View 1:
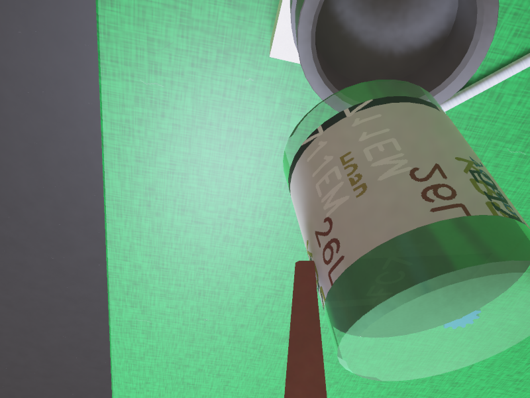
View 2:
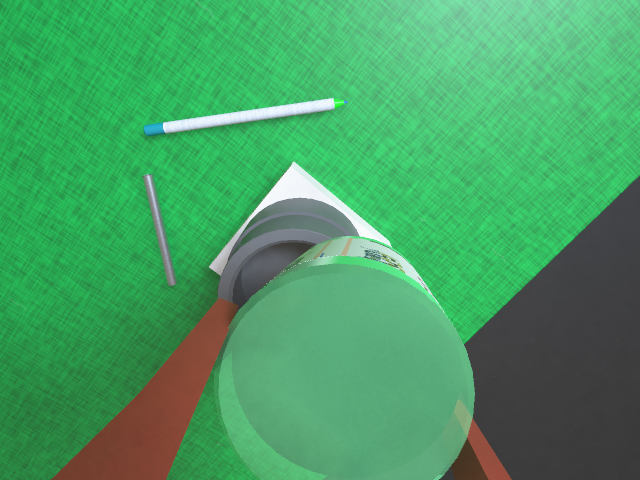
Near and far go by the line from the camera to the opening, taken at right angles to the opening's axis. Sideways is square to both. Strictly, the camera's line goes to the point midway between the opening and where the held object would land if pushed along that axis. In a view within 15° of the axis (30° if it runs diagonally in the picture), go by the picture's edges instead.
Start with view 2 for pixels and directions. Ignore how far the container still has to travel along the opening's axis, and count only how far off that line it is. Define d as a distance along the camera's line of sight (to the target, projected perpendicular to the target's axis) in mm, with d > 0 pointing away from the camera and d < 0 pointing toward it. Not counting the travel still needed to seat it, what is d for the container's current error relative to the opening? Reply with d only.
-19
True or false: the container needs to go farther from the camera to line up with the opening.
True
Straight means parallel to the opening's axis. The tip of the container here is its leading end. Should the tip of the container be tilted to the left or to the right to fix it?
The tip should be tilted to the left.
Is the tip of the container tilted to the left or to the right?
The tip is tilted to the right.
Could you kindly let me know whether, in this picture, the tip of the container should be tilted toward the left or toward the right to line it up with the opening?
The tip should be tilted toward the left.
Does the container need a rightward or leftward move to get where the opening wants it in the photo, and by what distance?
Leftward, 28 mm
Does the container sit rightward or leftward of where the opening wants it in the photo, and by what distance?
Rightward, 28 mm
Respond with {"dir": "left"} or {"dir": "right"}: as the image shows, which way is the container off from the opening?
{"dir": "right"}
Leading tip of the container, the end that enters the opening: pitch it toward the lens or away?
Toward the lens
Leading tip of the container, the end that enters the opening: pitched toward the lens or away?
Away
